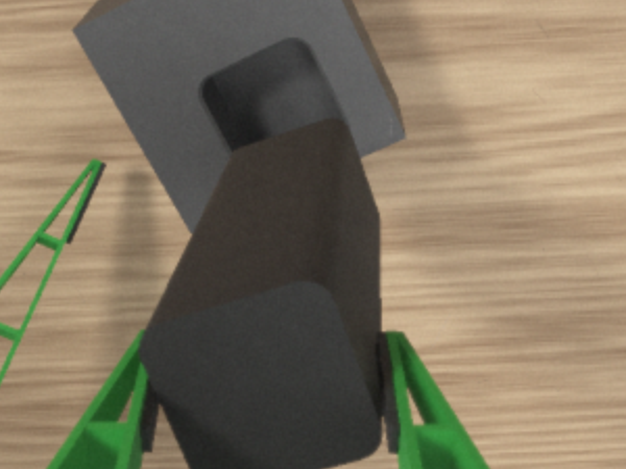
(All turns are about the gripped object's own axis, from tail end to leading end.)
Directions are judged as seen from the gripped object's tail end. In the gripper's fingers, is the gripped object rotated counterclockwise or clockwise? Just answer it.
Counterclockwise

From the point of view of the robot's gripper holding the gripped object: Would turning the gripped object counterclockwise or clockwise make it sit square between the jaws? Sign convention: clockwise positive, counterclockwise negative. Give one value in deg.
20
